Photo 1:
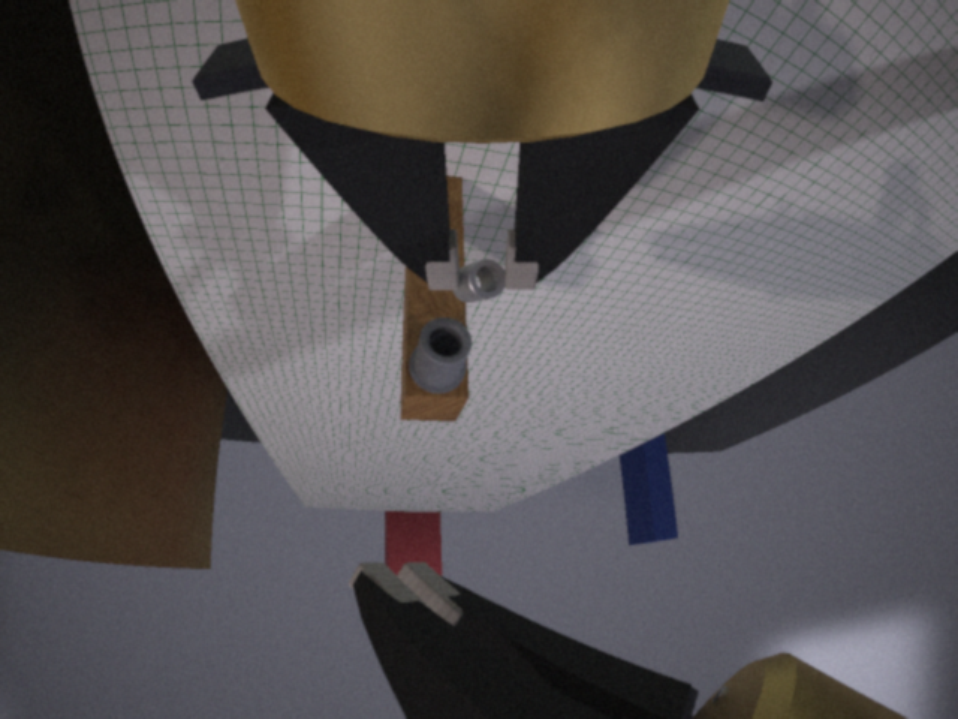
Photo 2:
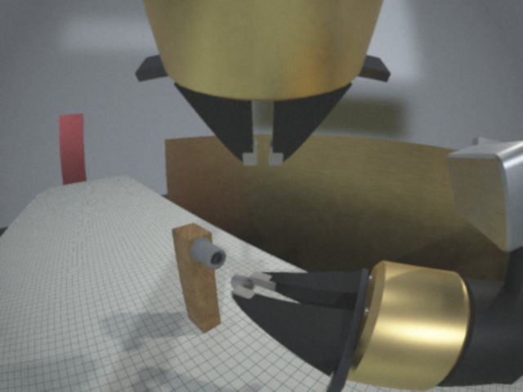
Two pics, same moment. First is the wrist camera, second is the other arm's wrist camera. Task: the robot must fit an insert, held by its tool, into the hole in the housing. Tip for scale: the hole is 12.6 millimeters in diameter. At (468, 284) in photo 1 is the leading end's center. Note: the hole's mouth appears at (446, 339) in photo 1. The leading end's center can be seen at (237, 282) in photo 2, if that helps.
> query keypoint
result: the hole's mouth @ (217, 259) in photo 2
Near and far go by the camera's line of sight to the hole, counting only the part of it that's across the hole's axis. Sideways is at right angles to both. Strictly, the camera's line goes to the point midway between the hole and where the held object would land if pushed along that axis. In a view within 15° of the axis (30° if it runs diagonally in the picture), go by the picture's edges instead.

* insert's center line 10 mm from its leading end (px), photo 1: (480, 280)
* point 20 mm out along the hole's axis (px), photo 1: (455, 313)
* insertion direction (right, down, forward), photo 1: [-0.21, 0.41, 0.89]
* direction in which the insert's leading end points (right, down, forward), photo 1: [-0.37, -0.04, 0.93]
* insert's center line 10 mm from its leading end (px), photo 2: (244, 283)
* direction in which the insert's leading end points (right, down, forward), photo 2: [-0.55, 0.23, 0.80]
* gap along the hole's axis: 28.6 mm
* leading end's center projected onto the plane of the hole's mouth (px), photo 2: (215, 267)
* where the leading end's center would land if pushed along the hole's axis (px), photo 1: (454, 325)
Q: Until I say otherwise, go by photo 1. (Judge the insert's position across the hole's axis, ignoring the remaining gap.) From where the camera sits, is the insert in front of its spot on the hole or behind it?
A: behind
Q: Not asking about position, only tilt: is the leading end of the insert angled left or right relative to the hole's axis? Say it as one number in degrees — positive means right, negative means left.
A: -17
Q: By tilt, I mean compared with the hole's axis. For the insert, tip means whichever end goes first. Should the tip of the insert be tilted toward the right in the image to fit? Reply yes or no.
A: yes
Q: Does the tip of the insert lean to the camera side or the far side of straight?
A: It leans to the far side, by 22°.
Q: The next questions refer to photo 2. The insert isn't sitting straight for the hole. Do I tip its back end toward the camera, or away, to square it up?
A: Away
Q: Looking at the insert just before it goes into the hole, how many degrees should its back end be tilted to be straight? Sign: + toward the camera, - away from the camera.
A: -26°
